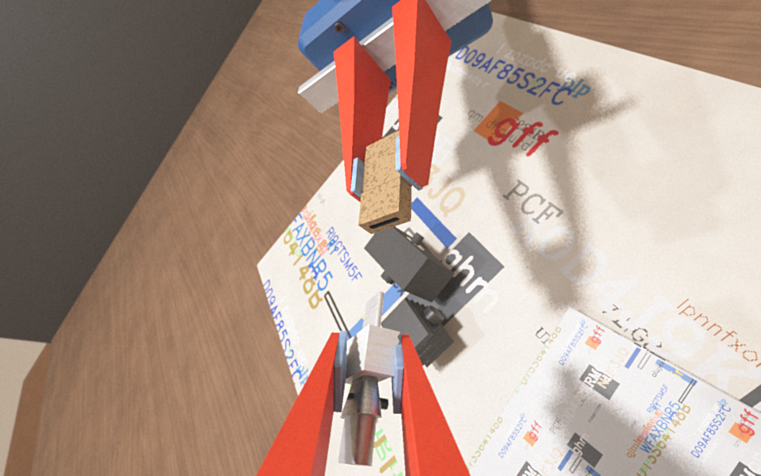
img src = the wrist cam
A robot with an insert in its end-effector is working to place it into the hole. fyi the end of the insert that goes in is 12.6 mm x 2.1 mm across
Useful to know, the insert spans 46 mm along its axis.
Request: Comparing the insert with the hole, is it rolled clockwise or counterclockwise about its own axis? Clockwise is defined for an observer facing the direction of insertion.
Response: counterclockwise
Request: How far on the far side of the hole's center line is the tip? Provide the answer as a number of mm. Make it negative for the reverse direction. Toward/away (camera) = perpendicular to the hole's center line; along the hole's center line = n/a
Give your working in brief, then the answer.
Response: Tip at (374, 298), hole at (384, 223)
Gap along the axis ≈ 28.1 mm
Pushed straight in, it lands at (380, 224)
Its miss has a component of 1.8 px away from the camera
Scale that way ≈ 1.43 px/mm
Offset = 1.8 / 1.43 = 1.3 mm
Final answer: 1.3
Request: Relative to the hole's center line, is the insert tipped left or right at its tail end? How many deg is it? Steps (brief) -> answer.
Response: Tip at (374, 298)
30 mm back along its center line: (362, 396)
If it were straight, that would be at (367, 397)
The difference has a component of 5.0 px left
At about 3.51 px/mm, that's 5.0 / 3.51 = 1.4 mm
Its tail end leans asin(1.4 / 30) = 3° that way, so its tip points right
Final answer: 3° left
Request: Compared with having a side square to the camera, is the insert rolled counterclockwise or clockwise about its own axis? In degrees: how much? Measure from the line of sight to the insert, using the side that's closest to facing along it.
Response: 19° clockwise
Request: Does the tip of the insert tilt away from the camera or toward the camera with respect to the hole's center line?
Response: away
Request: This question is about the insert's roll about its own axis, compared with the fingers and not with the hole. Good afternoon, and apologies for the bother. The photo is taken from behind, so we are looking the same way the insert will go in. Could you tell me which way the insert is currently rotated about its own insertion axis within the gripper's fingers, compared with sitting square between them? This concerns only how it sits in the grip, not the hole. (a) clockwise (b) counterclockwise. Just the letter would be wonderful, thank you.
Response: a
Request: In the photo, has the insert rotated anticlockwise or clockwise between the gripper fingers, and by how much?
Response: It has rotated 21° clockwise between the fingers.
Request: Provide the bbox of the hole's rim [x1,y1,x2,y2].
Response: [368, 216, 400, 229]
